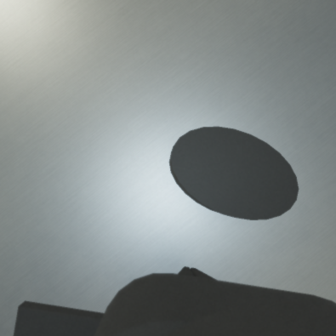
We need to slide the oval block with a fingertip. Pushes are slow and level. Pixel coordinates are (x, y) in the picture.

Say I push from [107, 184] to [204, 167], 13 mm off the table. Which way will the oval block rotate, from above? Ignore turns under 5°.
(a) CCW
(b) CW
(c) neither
b
